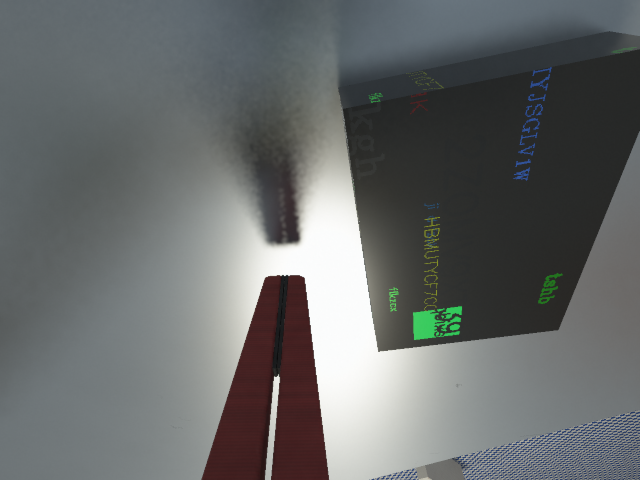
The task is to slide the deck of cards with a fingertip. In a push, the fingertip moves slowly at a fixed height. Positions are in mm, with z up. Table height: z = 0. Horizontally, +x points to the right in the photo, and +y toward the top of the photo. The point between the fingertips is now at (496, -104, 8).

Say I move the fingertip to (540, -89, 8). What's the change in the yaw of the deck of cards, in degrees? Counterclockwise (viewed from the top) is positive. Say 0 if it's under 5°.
0

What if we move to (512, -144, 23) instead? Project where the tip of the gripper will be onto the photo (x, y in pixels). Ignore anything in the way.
(335, 390)
